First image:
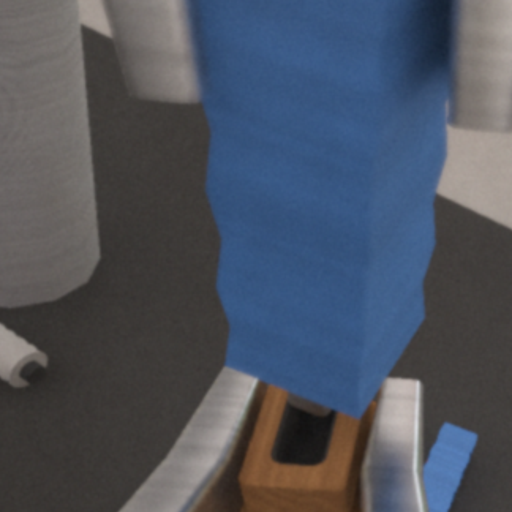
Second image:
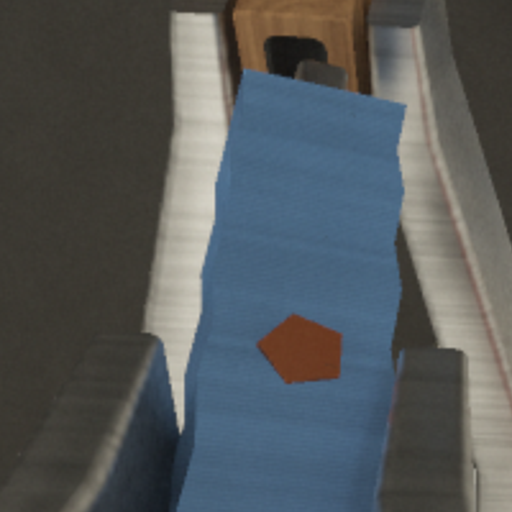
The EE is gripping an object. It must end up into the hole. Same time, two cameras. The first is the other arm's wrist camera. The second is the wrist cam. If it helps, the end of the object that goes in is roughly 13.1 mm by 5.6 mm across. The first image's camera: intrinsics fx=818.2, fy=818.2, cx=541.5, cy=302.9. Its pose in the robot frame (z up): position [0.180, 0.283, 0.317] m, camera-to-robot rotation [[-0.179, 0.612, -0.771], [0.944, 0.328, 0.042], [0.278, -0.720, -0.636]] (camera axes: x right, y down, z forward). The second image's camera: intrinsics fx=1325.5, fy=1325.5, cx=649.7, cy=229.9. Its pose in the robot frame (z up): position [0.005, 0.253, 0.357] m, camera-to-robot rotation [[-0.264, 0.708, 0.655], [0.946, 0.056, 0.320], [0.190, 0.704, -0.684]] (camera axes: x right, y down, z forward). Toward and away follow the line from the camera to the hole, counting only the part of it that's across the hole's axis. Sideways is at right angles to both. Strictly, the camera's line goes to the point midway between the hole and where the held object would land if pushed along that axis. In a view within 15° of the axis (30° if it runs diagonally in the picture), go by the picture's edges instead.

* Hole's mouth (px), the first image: (308, 419)
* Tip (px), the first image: (329, 377)
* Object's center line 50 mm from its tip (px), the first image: (338, 30)
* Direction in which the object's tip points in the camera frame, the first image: [-0.20, 0.70, 0.69]
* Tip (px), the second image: (313, 101)
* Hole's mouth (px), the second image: (300, 83)
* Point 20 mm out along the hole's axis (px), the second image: (269, 203)
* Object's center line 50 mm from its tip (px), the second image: (276, 470)
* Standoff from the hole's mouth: 0.59 cm
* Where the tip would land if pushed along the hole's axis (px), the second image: (321, 68)
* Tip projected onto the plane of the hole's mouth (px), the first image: (333, 405)
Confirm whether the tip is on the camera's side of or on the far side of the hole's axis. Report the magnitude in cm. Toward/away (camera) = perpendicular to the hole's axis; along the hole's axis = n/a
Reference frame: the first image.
Far side, 0.18 cm
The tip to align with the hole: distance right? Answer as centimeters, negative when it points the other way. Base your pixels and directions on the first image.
-0.35
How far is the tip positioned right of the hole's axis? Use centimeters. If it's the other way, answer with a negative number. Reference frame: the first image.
0.35
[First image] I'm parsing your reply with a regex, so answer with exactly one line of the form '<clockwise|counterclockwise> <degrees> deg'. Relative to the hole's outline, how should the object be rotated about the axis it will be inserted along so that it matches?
counterclockwise 17 deg
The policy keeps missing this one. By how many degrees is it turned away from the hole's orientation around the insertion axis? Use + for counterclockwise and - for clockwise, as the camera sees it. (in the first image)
-17°
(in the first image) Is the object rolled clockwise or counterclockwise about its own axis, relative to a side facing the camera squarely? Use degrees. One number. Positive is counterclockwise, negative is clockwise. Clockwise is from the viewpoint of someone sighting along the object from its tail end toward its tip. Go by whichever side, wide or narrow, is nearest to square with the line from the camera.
-27
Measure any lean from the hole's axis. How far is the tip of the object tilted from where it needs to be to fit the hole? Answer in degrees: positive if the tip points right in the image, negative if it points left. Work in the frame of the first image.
-5°
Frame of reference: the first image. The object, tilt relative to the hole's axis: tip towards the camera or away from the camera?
Away
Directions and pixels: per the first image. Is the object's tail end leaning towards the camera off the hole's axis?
Yes
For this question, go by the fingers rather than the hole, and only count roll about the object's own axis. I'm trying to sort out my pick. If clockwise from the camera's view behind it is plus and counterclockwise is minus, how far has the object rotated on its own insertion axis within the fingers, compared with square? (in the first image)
17°
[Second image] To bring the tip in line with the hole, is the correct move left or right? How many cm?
Left, 0.19 cm
